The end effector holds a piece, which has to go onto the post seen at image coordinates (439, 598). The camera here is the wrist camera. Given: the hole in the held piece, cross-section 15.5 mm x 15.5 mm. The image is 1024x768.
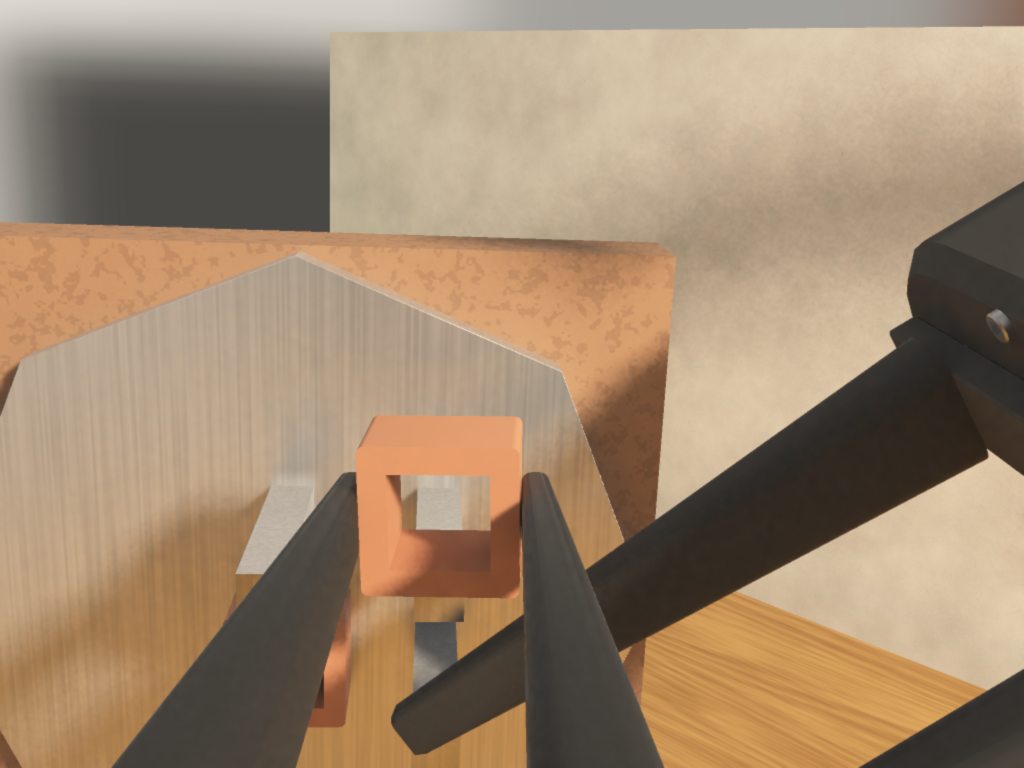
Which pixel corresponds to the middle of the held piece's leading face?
[448, 486]
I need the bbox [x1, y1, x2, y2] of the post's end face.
[413, 575, 465, 622]
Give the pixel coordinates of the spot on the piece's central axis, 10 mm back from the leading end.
[442, 509]
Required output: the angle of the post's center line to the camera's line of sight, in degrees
26
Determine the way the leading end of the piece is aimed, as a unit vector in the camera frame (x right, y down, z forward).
[0.03, -0.27, 0.96]
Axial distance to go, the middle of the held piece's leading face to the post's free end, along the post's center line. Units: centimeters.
0.54 cm
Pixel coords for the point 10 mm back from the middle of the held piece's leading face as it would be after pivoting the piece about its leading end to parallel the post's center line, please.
[448, 508]
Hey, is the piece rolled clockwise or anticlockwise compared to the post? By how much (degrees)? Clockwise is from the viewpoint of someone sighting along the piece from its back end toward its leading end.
2° anticlockwise
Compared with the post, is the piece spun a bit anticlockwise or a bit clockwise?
anticlockwise
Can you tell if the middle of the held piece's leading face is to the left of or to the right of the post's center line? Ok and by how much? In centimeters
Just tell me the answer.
0.19 cm right
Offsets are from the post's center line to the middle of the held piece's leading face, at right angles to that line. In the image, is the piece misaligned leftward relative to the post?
No
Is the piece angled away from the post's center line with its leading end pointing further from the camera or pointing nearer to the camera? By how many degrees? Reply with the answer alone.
1° nearer
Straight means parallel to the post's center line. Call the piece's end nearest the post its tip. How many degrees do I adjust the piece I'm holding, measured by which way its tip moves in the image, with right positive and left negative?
-6°
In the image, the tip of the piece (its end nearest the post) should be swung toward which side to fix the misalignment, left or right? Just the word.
left
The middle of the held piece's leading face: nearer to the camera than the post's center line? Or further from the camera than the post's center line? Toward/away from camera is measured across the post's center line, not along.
Nearer
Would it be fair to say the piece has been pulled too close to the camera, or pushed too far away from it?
pulled
